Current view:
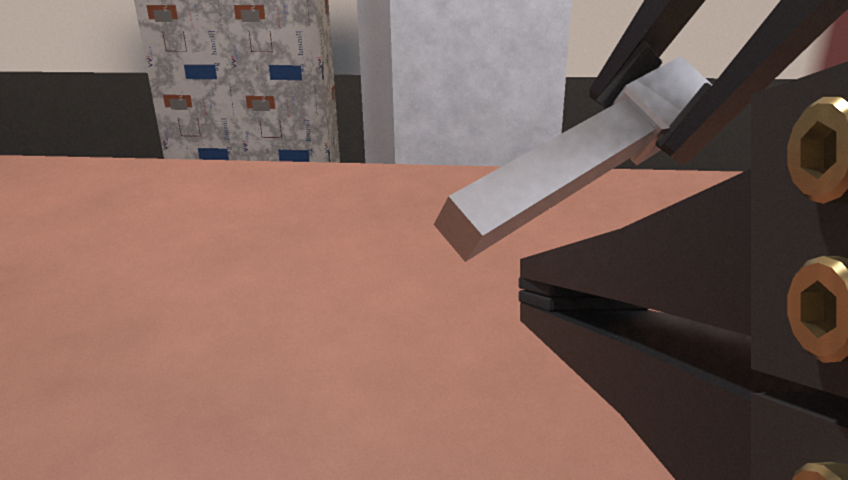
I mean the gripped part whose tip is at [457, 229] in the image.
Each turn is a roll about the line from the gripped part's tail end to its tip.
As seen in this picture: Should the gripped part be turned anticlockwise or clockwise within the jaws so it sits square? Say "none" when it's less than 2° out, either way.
anticlockwise
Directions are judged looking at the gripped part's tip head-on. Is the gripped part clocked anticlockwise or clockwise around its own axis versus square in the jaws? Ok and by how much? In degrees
12° clockwise
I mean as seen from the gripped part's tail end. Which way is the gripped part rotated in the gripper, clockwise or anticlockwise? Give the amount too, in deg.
12° anticlockwise
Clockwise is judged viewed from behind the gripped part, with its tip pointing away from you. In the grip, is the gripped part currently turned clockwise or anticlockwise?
anticlockwise
